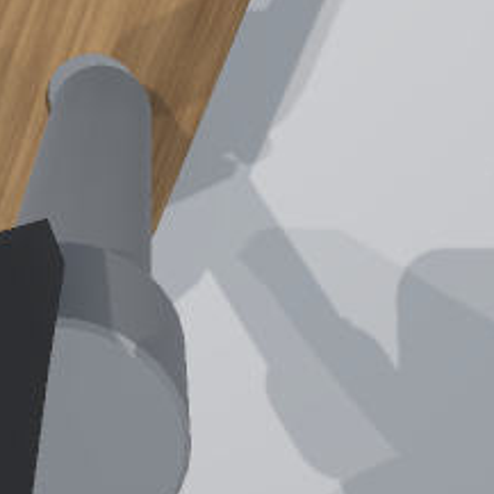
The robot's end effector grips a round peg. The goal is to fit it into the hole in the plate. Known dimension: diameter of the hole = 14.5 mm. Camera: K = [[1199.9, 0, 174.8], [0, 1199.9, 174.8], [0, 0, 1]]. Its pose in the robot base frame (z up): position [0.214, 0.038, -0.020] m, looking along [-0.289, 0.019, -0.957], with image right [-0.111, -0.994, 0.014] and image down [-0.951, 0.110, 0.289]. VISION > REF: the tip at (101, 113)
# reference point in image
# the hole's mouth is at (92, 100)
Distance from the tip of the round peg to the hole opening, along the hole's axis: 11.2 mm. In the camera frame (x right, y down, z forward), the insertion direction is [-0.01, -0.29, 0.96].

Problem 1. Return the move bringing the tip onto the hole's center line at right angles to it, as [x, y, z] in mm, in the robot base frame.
[-0.5, 2.0, 0.0]
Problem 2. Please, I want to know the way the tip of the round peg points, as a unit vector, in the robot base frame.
[0.02, 0.00, -1.00]
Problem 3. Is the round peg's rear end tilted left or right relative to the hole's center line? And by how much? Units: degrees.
Right, 0.3°
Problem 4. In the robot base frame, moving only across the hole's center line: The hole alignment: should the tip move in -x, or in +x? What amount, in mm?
-x, 0.5 mm
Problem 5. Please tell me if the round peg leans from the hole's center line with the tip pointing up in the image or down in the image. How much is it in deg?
Up, 1.0°
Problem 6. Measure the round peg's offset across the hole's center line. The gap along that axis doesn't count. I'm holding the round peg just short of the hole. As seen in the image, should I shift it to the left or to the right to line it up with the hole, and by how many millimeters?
To the left, 1.9 mm
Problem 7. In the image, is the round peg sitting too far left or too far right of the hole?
Right
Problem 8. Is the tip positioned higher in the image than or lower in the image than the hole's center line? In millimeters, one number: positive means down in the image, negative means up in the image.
-0.7
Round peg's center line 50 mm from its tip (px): (83, 235)
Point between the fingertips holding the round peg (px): (61, 377)
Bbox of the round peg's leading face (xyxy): [52, 65, 151, 160]
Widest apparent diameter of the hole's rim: 94 px
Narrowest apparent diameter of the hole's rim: 91 px
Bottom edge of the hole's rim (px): (93, 145)
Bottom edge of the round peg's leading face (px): (102, 160)
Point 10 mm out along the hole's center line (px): (89, 116)
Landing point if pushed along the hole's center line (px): (105, 96)
